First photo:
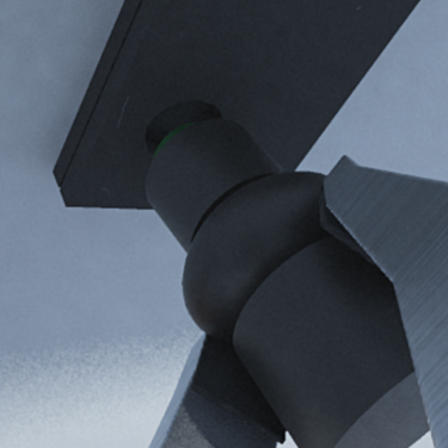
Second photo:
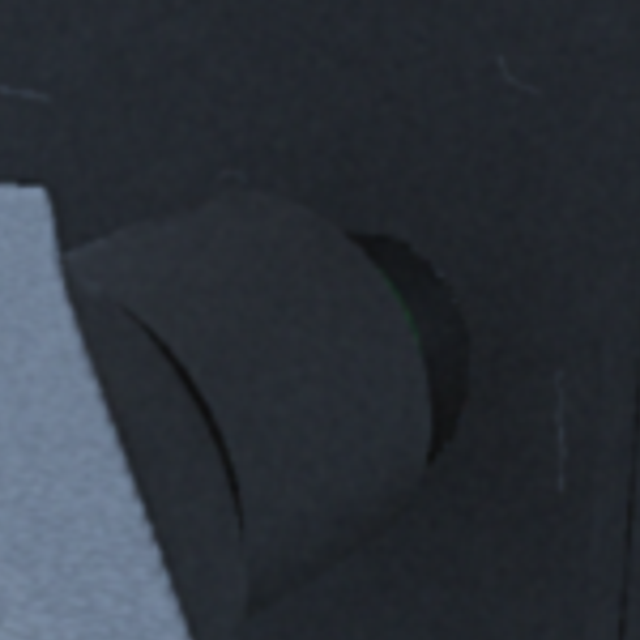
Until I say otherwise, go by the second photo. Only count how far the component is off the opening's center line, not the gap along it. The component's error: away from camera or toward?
Toward the camera.
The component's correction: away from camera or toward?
Away from the camera.
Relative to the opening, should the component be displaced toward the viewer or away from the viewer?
Away from the viewer
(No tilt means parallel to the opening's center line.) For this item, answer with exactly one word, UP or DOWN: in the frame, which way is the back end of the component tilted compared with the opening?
DOWN
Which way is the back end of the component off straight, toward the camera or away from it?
Away from the camera, by 7°.
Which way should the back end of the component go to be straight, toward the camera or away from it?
Toward the camera, by 7°.
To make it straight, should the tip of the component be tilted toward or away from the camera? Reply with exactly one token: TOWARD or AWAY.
AWAY
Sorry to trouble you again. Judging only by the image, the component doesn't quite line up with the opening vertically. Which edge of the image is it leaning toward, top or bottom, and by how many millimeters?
Top, 1.2 mm
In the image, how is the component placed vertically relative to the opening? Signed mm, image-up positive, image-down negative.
+1.2 mm
